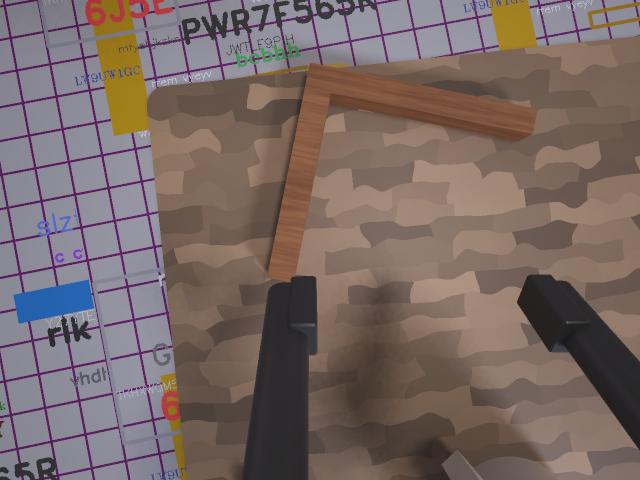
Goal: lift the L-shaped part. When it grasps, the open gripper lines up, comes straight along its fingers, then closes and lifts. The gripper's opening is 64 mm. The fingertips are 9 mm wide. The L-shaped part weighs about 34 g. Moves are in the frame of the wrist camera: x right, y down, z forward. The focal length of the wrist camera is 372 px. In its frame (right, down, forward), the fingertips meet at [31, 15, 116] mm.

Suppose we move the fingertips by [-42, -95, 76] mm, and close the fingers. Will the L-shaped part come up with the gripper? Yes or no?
No
